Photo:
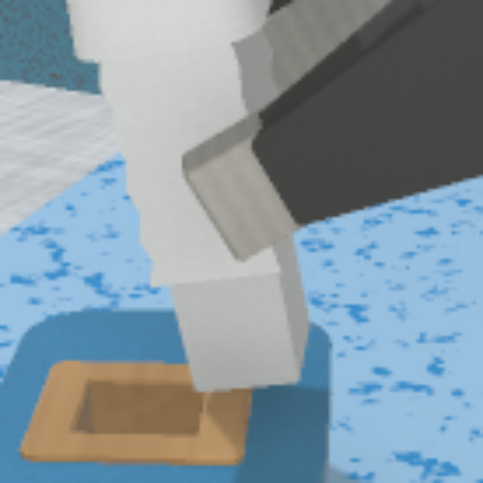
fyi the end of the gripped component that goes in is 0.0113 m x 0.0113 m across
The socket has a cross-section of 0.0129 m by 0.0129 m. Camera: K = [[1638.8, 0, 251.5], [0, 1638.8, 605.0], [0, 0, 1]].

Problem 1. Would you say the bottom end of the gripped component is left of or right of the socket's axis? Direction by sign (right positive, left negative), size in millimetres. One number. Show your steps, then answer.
Tip at [254, 360], socket at [142, 405]
Gap along the axis ≈ 2.8 mm
Pushed straight in, it lands at [254, 384]
Its miss has a component of 112.9 px right
Scale that way ≈ 9.33 px/mm
Offset = 112.9 / 9.33 = 12.1 mm
So: +12.1
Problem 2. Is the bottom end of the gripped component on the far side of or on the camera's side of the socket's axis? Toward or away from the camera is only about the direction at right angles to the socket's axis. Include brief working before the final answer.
Tip at [254, 360], socket at [142, 405]
Gap along the axis ≈ 2.8 mm
Pushed straight in, it lands at [254, 384]
Its miss has a component of 18.5 px away from the camera
Scale that way ≈ 3.99 px/mm
Offset = 18.5 / 3.99 = 4.6 mm
So: far side
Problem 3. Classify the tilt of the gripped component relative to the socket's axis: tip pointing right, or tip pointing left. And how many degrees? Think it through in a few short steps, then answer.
Tip at [254, 360]
30 mm back along its center line: [195, 94]
If it were straight, that would be at [253, 77]
The difference has a component of 58.5 px left
At about 10.3 px/mm, that's 58.5 / 10.3 = 5.7 mm
Its top leans asin(5.7 / 30) = 11° that way, so its tip points right
So: 11 degrees right
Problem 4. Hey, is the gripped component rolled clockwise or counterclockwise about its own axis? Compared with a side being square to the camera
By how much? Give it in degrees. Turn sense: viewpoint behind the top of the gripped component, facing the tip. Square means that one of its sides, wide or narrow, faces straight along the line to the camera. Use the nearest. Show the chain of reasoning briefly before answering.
Across its tip, its midline runs from [206, 365] to [303, 355]
Square to the camera, that would run from [205, 371] to [303, 349]
So it's rolled about 14° clockwise
So: 14 degrees clockwise
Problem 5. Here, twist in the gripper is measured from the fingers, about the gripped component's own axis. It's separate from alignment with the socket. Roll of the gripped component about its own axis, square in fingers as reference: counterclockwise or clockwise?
clockwise
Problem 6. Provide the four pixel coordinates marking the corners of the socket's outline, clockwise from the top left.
[90, 378], [207, 381], [197, 433], [72, 431]
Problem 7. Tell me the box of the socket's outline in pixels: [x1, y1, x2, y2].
[72, 378, 207, 433]
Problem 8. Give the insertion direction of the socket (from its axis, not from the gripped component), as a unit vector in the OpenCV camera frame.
[0.00, 0.84, 0.54]
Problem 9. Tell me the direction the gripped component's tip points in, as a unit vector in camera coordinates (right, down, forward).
[0.19, 0.76, 0.62]
